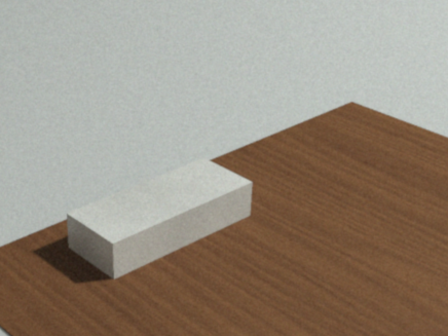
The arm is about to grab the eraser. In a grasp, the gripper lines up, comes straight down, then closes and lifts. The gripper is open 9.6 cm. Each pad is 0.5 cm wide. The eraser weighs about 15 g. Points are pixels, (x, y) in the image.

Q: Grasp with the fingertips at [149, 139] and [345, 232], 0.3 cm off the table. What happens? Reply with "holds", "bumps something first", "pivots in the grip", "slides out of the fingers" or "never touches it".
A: never touches it
